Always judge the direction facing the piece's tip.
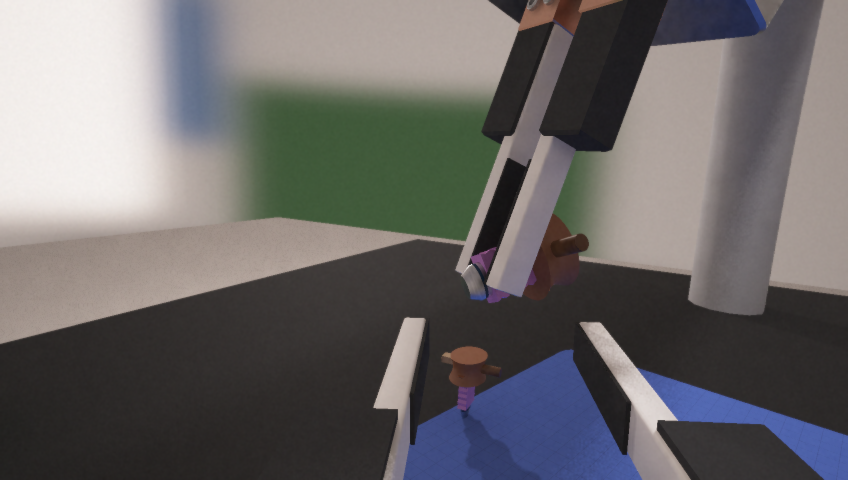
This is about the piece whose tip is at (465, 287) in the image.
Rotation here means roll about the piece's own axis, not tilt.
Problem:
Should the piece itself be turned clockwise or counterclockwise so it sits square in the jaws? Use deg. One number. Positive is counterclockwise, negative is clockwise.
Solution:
-22.1
